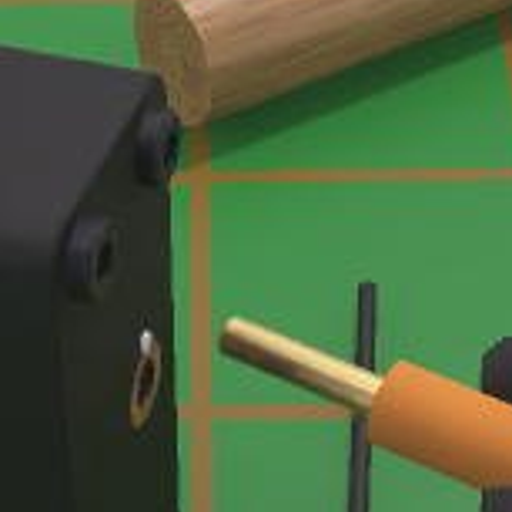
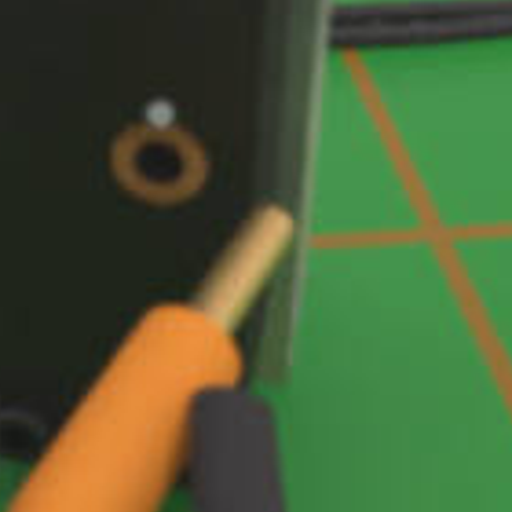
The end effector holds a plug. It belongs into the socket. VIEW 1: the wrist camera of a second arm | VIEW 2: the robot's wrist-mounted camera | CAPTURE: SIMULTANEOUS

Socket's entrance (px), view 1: (145, 383)
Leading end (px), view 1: (225, 333)
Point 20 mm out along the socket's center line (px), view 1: (352, 428)
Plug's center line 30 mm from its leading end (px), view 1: (503, 451)
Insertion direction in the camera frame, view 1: [-0.95, -0.21, 0.24]
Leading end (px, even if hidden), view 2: (274, 222)
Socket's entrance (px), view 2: (159, 163)
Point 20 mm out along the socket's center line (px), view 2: (112, 306)
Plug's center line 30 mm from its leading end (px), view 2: (119, 455)
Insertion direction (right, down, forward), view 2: [0.22, -0.51, 0.83]
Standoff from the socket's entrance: 4.3 mm
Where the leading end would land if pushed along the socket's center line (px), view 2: (280, 193)
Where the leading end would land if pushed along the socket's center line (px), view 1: (183, 324)
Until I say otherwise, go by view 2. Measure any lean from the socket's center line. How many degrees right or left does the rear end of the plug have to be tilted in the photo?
13.8° right.
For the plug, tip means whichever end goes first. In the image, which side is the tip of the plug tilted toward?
Right
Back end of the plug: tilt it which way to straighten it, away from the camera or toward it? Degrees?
Toward the camera, 3.3°
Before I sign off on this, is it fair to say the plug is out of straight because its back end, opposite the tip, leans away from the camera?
Yes
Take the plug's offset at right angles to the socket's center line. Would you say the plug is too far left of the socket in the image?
No
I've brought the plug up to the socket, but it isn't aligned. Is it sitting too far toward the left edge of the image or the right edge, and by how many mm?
The right edge, 10.8 mm
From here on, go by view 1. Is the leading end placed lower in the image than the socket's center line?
No
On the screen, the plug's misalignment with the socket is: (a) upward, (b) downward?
(a) upward
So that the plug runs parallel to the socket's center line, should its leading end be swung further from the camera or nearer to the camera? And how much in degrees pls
Nearer, 9.8°
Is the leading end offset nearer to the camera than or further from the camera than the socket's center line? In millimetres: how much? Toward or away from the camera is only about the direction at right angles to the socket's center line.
Further, 8.8 mm
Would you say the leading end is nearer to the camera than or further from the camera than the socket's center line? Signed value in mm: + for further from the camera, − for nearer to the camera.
8.8
